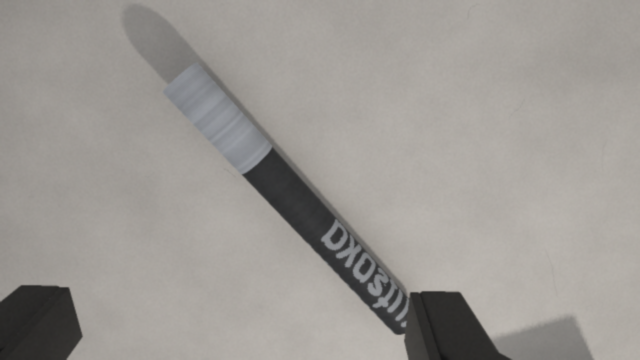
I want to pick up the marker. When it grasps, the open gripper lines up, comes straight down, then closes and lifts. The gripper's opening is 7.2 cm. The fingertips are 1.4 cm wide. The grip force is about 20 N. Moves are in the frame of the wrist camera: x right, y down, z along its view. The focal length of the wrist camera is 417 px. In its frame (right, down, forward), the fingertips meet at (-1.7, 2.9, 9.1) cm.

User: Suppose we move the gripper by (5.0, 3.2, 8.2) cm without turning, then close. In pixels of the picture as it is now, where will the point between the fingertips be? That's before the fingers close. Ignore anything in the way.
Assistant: (399, 327)

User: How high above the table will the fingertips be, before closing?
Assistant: 2.3 cm

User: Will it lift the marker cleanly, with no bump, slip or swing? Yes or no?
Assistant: No

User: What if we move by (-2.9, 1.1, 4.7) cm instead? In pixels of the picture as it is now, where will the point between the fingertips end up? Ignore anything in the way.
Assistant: (181, 302)

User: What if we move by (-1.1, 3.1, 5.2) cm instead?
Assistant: (238, 355)

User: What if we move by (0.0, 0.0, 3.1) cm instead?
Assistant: (261, 279)
